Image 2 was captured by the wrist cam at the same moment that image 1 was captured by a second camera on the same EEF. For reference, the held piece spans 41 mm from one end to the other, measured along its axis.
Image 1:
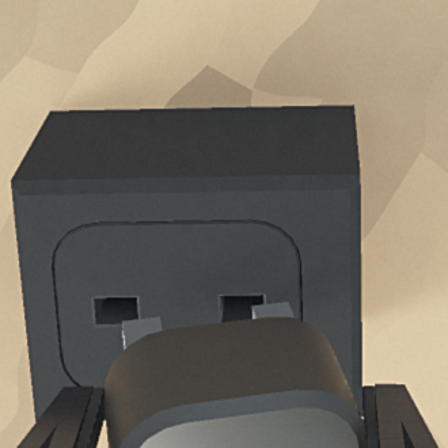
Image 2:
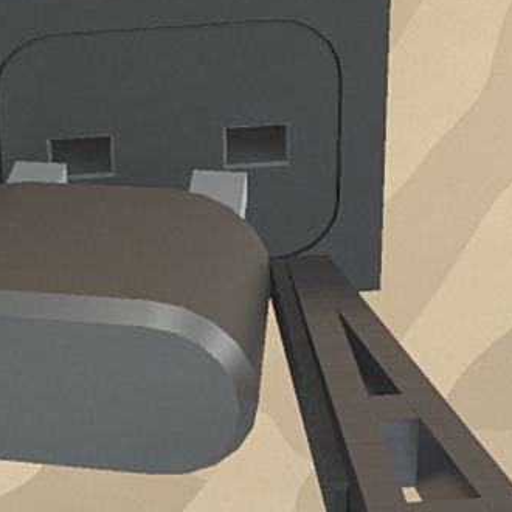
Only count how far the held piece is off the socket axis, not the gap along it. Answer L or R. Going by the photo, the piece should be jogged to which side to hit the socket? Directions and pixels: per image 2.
R
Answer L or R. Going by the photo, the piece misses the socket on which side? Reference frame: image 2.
L
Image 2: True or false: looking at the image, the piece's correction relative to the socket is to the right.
True
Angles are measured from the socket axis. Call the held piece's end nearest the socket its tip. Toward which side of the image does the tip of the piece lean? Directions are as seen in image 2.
Right
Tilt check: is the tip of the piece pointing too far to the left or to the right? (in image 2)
right
